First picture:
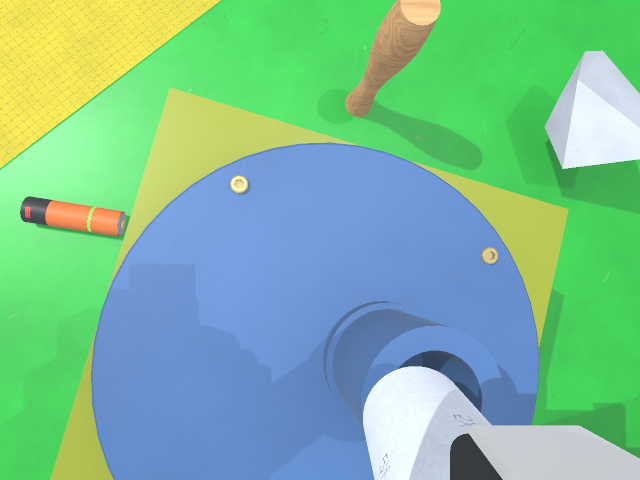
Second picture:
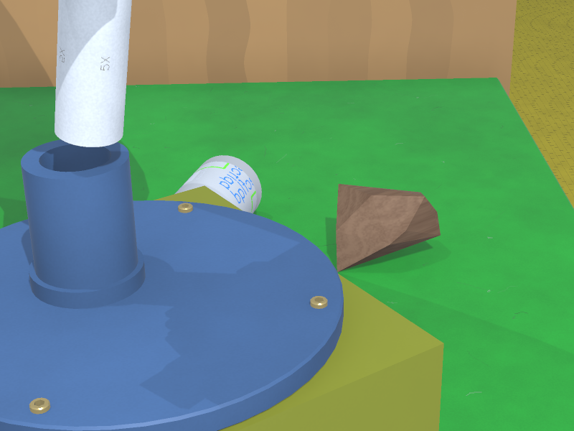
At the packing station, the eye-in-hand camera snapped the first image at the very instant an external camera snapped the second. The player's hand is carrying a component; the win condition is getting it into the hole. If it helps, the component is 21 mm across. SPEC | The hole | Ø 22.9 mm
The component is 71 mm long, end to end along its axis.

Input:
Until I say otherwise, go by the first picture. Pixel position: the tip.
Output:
[414, 417]
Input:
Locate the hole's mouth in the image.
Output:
[434, 401]
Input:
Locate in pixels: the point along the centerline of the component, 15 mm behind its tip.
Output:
[432, 452]
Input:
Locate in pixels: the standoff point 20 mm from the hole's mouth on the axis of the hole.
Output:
[476, 434]
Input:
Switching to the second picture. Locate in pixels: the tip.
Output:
[88, 133]
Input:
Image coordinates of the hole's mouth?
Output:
[75, 157]
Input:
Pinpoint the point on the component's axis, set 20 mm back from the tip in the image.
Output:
[91, 73]
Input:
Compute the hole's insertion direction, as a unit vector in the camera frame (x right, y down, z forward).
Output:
[0.01, 0.90, 0.44]
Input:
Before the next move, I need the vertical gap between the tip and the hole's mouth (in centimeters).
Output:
1.05
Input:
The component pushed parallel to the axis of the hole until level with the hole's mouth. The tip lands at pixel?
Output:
[92, 164]
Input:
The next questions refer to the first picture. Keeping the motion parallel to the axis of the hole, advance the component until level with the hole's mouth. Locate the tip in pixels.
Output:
[398, 402]
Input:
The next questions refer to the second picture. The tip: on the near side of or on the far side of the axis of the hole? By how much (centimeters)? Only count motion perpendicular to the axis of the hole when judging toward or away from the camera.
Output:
0.68 cm to the near side
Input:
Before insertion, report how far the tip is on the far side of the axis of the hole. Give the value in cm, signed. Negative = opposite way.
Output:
-0.68
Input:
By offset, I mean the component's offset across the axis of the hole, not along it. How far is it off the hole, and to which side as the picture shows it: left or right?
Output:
5.0 mm to the right
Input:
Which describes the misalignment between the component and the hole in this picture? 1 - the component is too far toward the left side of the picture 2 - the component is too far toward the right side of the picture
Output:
2
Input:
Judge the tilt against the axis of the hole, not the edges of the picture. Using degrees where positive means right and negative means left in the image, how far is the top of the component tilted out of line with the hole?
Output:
8°
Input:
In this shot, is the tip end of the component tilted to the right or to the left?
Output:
It's tilted to the left.
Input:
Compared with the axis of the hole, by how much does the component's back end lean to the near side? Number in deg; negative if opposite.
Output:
5
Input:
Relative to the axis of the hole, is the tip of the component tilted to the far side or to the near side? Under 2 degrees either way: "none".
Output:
Far side
